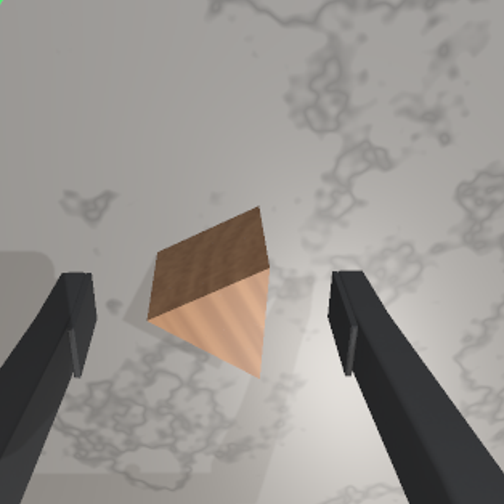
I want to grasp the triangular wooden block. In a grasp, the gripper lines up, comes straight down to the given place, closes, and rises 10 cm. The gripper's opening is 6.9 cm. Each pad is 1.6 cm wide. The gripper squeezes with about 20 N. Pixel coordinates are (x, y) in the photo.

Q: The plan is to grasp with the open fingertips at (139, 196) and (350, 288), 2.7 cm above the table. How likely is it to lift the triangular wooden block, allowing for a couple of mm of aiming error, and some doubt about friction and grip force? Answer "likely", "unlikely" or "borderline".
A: borderline
